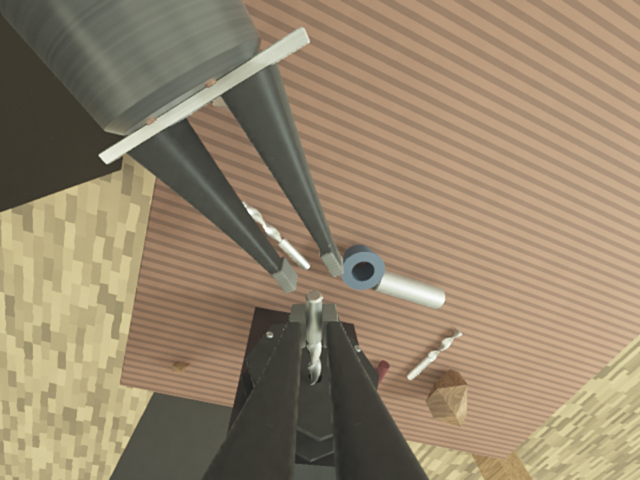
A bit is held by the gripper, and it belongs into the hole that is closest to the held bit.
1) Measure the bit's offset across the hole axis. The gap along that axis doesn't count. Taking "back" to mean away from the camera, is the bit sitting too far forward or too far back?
too far forward

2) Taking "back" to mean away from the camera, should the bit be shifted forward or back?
back

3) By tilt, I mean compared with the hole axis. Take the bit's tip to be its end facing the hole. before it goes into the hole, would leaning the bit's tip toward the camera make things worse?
no

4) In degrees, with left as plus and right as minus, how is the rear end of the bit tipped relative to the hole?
+11°

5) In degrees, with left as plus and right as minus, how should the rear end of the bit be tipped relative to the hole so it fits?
-11°
